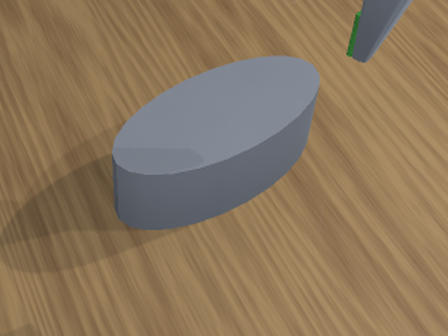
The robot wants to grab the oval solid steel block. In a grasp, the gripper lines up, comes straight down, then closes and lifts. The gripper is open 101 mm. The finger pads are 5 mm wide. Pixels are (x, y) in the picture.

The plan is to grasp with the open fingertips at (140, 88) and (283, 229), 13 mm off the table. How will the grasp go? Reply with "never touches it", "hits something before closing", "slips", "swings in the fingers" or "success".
success
